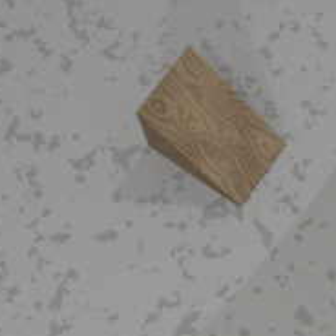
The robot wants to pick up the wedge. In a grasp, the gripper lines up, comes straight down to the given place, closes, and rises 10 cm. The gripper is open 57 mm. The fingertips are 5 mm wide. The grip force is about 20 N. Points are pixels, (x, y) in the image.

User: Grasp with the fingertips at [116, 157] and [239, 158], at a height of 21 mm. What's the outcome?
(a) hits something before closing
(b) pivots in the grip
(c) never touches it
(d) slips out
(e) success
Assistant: d
